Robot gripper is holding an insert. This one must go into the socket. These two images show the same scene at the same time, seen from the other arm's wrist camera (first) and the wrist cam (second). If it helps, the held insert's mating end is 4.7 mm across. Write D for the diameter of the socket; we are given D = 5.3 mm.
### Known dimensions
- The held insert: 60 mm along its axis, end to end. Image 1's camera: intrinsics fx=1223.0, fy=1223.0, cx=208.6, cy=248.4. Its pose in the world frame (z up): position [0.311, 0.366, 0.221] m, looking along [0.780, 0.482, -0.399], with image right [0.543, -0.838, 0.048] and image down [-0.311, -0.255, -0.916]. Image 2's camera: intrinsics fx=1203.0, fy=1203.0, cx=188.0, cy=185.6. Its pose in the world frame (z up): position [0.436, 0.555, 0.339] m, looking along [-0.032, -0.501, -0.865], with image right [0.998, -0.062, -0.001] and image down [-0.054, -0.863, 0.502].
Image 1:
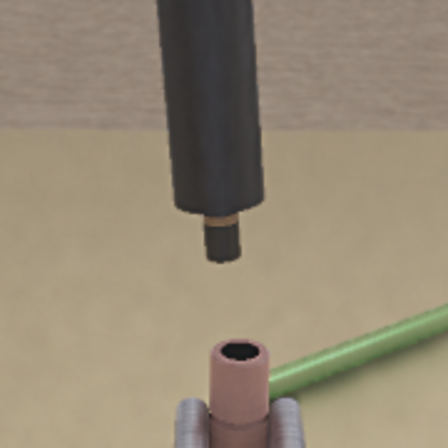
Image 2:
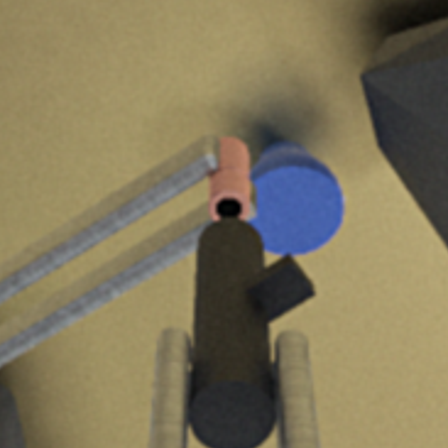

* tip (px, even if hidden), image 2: (230, 229)
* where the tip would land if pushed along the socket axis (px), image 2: (229, 195)
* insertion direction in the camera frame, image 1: [-0.01, 0.92, 0.40]
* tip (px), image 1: (223, 257)
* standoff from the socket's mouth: 1.3 cm
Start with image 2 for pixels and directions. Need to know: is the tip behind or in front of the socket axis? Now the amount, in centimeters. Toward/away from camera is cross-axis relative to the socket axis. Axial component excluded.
0.3 cm in front
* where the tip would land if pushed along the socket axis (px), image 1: (222, 344)
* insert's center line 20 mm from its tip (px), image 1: (212, 106)
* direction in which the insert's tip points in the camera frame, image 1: [0.07, 0.94, 0.35]
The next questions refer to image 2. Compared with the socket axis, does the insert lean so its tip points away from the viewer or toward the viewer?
away
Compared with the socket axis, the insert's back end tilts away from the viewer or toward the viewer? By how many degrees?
6° toward
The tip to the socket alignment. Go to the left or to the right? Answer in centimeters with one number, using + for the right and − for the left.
0.0
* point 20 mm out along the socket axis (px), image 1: (242, 210)
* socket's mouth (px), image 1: (240, 351)
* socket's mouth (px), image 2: (228, 208)
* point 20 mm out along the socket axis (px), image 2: (229, 265)
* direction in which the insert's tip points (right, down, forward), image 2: [0.03, -0.38, 0.92]
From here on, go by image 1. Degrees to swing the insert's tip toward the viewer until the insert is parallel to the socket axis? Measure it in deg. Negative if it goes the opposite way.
-3
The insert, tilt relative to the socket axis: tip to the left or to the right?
right
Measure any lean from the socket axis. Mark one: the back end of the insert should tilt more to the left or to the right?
right
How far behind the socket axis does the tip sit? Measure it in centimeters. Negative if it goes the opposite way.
0.2
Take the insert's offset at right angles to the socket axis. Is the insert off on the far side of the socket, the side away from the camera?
Yes
